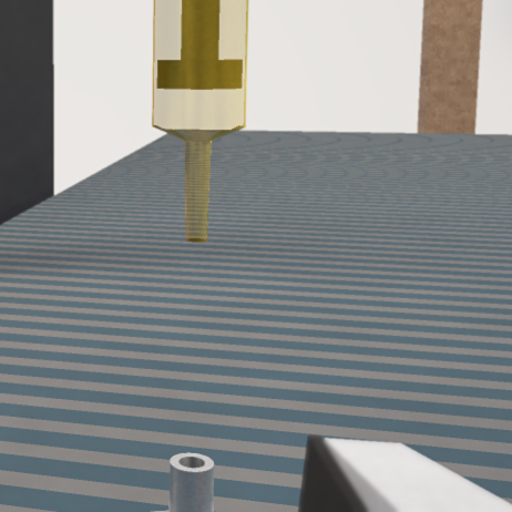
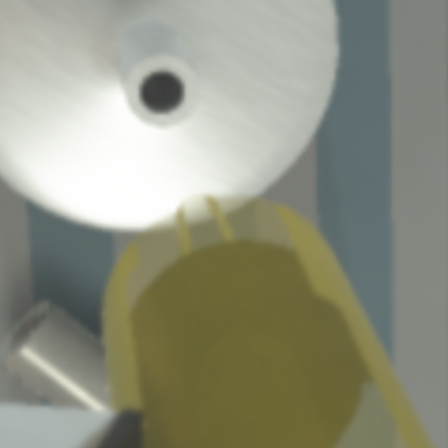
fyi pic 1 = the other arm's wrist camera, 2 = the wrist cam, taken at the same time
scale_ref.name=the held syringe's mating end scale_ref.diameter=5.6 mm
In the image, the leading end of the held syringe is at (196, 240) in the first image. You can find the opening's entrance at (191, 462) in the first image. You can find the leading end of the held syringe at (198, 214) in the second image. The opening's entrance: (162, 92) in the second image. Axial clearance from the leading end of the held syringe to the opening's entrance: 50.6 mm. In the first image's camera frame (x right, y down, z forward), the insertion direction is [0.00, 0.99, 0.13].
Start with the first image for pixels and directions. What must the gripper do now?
It's lined up and straight, so slide it straight in.
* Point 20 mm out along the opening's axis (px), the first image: (193, 376)
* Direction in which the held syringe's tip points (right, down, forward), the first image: [0.00, 0.99, 0.13]
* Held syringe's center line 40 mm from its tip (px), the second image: (249, 388)
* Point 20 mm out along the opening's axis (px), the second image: (174, 133)
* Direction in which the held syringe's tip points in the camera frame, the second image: [-0.31, -0.22, 0.93]
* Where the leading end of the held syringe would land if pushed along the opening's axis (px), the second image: (162, 91)
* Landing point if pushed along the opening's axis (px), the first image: (192, 462)
